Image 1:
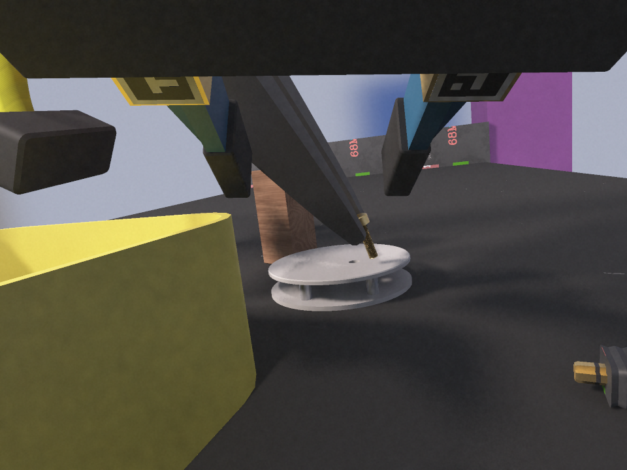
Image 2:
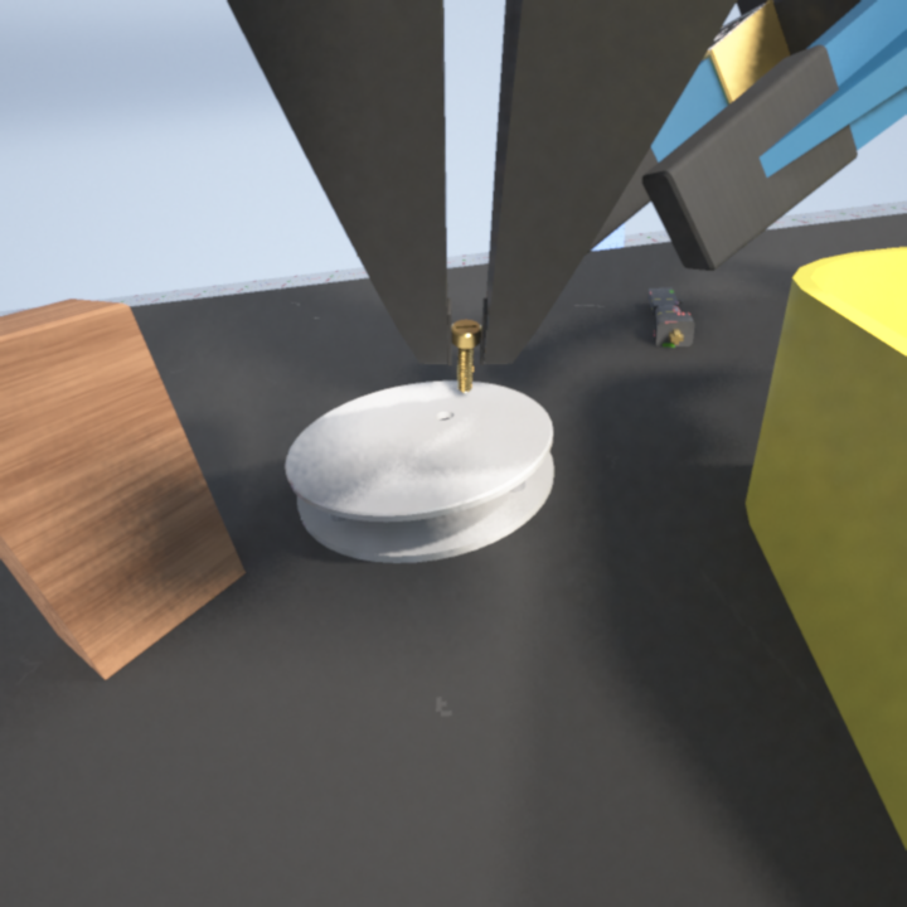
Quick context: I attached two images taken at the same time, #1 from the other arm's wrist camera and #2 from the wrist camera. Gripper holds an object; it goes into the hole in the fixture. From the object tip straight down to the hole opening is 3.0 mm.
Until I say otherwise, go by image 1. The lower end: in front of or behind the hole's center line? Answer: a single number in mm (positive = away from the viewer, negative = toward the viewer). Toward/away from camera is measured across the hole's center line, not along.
-6.8
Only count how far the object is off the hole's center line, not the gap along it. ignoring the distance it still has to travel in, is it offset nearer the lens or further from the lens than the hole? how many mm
nearer the lens, 6.8 mm
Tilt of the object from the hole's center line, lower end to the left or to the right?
right
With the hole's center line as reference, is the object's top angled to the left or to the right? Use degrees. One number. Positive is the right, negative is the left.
-15.3
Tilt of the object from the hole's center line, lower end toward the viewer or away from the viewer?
away
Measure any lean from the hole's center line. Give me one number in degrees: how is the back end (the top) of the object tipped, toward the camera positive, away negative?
+5.2°
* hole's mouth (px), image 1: (354, 261)
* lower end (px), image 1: (373, 256)
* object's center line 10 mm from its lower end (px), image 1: (365, 235)
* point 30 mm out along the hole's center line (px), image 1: (347, 194)
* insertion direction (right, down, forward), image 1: [0.12, 0.98, 0.18]
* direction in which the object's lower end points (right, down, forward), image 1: [0.38, 0.90, 0.23]
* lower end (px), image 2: (465, 388)
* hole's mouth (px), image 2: (444, 415)
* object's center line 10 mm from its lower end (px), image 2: (465, 357)
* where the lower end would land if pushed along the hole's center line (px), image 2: (466, 398)
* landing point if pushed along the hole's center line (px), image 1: (374, 263)
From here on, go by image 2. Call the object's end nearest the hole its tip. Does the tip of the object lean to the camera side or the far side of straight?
It leans to the far side, by 15.1°.
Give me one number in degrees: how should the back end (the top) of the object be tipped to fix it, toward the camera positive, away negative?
-15.1°
